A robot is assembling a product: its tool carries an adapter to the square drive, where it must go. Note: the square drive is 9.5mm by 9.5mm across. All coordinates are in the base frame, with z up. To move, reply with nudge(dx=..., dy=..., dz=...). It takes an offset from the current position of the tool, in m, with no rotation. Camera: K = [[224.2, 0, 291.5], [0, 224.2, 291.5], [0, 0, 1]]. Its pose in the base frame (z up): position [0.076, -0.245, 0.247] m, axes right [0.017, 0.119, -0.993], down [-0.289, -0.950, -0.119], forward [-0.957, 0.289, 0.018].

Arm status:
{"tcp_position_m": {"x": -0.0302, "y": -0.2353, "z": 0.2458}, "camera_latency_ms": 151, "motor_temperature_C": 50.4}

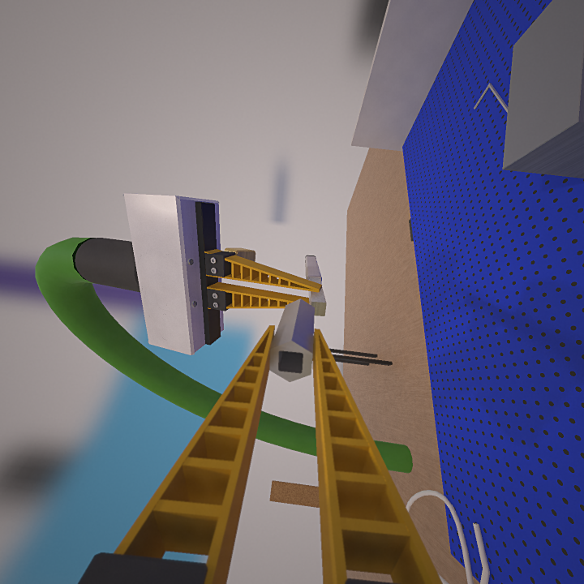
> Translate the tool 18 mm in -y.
nudge(dx=0.0000, dy=-0.0180, dz=0.0000)
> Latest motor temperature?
50.4 C
